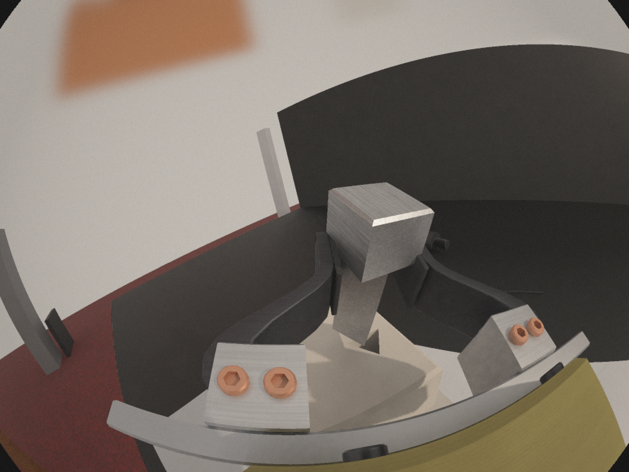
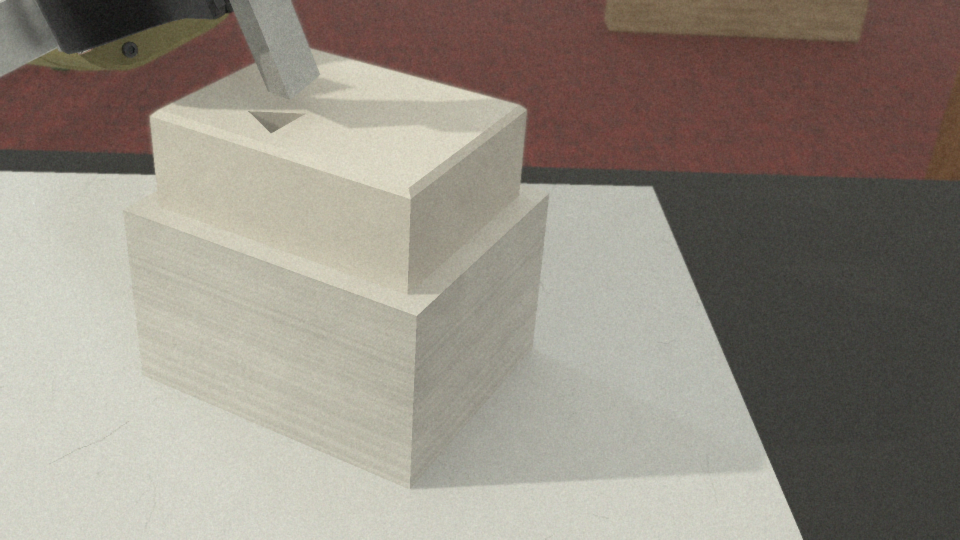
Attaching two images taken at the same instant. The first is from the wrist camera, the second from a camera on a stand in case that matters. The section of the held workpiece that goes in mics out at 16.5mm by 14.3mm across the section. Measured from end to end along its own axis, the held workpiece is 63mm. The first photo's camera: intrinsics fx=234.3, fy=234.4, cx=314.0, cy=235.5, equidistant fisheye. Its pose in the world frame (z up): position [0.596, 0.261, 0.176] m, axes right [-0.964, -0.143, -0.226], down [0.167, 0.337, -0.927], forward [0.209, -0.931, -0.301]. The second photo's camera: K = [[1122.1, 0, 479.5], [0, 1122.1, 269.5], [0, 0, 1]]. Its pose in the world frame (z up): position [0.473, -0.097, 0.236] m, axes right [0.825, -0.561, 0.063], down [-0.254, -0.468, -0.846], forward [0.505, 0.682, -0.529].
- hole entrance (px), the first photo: (368, 341)
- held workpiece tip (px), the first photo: (353, 330)
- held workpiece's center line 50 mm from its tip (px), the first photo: (374, 235)
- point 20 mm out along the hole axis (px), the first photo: (363, 309)
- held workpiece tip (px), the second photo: (292, 88)
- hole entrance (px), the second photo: (275, 119)
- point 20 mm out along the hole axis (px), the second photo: (272, 54)
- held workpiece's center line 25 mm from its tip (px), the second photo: (259, 8)
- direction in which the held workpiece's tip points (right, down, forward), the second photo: [0.29, 0.83, 0.48]
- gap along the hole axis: 9 mm
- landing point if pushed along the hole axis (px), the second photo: (293, 115)
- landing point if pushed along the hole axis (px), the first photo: (355, 343)
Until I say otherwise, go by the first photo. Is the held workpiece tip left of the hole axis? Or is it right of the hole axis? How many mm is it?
left, 6 mm
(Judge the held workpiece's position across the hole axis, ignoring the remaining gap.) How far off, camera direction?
1 mm too far from the camera.
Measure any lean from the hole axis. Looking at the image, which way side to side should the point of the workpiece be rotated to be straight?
Right
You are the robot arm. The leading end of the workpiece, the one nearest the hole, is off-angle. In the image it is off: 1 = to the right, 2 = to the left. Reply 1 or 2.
2
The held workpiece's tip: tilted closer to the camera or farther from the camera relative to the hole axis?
farther
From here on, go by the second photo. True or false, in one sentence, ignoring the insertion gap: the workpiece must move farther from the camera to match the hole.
False, it must not move farther from the camera.
